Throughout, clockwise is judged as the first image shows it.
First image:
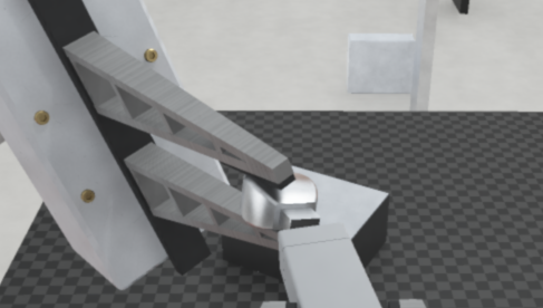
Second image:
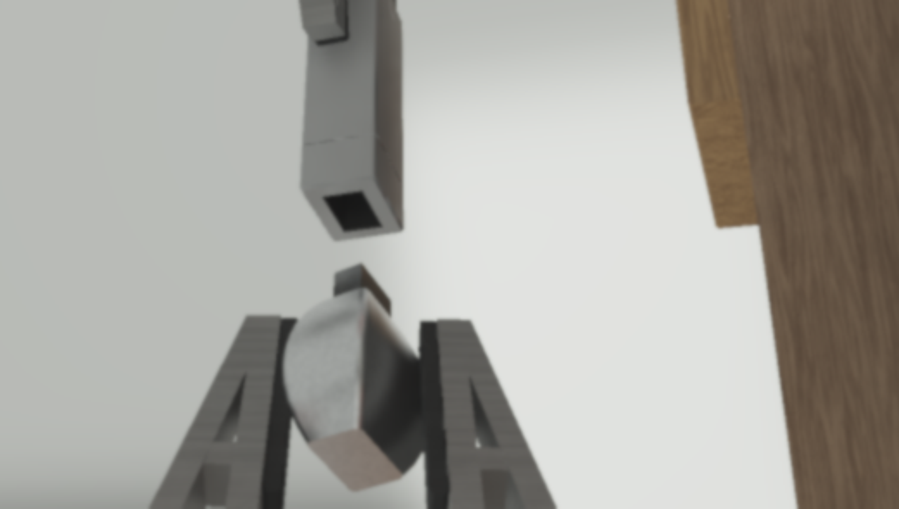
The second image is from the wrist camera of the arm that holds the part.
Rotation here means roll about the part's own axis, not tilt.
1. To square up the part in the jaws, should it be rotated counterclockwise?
Yes
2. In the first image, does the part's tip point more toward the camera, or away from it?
Toward
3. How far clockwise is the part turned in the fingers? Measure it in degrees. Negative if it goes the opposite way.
30
